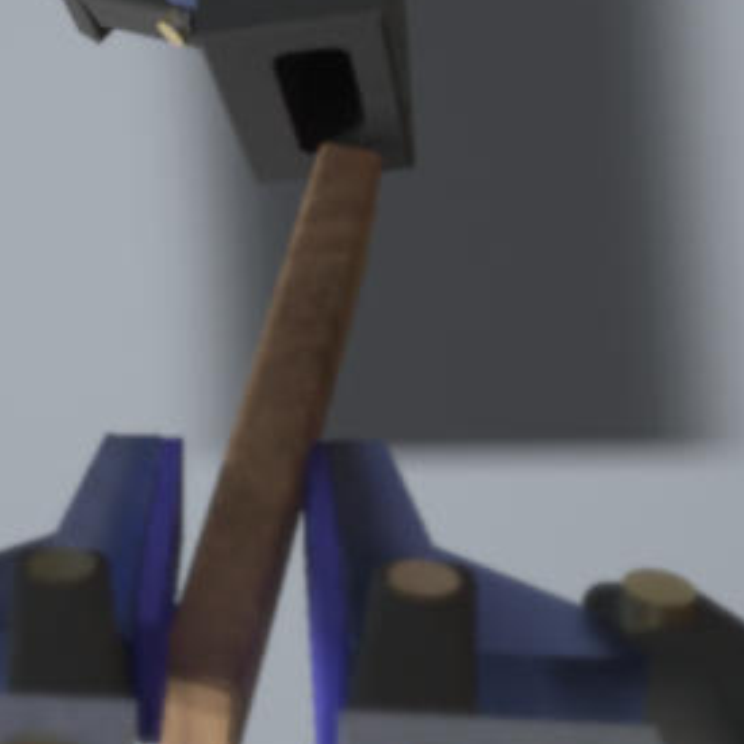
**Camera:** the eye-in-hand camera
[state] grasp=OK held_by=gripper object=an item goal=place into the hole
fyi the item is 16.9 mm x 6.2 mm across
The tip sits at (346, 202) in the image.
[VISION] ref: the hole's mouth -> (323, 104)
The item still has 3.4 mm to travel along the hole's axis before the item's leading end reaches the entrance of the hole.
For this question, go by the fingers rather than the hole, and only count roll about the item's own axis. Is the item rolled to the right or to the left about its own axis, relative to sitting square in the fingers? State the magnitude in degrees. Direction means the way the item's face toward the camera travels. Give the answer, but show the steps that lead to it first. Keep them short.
Across its tip, its midline runs from (322, 197) to (370, 207)
Square in the fingers, that would run from (322, 198) to (370, 206)
So it's rolled about 2° to the right
So: 2° right
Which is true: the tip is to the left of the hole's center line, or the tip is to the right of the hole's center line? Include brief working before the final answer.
Tip at (346, 202), hole at (323, 104)
Gap along the axis ≈ 3.4 mm
Pushed straight in, it lands at (345, 174)
Its miss has a component of 19.9 px to the right
Scale that way ≈ 10.13 px/mm
Offset = 19.9 / 10.13 = 2.0 mm
So: Right
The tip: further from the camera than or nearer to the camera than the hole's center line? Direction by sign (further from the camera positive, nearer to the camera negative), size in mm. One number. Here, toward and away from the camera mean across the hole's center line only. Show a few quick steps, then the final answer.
Tip at (346, 202), hole at (323, 104)
Gap along the axis ≈ 3.4 mm
Pushed straight in, it lands at (345, 174)
Its miss has a component of 70.6 px further from the camera
Scale that way ≈ 5.34 px/mm
Offset = 70.6 / 5.34 = 13.2 mm
So: 13.2
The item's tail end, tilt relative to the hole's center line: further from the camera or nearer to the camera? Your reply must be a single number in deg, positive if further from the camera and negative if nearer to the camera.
-15
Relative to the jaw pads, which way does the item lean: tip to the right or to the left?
Right
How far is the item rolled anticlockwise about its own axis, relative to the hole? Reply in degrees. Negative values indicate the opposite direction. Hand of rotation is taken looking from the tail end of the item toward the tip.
-12
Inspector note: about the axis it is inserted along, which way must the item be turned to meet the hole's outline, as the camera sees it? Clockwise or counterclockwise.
counterclockwise
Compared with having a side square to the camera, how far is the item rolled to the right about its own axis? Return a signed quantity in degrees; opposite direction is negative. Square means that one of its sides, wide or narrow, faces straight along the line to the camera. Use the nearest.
-6
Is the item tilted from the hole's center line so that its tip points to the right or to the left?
Right
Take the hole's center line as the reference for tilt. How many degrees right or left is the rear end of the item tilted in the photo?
13° left.
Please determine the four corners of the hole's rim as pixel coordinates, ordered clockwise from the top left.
(267, 54), (348, 44), (373, 148), (301, 156)
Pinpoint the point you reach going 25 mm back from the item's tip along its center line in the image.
(291, 393)
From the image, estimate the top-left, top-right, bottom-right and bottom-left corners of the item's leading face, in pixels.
(328, 143), (377, 152), (362, 257), (317, 247)
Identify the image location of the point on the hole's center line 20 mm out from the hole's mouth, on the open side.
(327, 291)
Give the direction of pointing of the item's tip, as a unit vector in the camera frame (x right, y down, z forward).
[0.31, -0.71, 0.63]
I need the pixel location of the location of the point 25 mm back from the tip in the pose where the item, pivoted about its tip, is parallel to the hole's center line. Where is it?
(353, 432)
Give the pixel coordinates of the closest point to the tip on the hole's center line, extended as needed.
(324, 133)
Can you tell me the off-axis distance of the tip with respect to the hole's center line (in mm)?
13.4
